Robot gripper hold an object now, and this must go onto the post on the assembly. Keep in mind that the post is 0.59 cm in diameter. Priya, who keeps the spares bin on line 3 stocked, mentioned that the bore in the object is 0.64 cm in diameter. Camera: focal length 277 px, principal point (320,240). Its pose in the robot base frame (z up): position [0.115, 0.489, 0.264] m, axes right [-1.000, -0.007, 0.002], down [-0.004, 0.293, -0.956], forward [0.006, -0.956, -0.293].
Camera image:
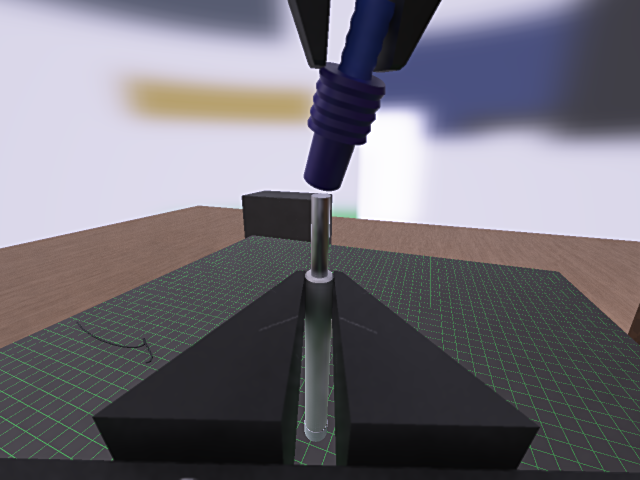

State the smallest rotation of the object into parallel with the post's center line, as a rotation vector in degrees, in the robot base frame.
[18, 14, -1]

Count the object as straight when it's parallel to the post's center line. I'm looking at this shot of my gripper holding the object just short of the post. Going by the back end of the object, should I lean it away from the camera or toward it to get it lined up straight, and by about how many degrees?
Away from the camera, 19°

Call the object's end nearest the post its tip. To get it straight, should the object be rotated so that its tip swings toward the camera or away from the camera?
Toward the camera

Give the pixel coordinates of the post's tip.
(321,195)

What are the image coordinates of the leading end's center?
(322,180)

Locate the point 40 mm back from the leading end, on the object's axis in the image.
(371,17)

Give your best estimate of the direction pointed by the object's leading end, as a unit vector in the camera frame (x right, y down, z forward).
[-0.25, 0.72, 0.65]

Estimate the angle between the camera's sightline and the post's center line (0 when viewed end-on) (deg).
76°

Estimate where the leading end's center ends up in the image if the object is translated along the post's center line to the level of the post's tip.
(321,194)
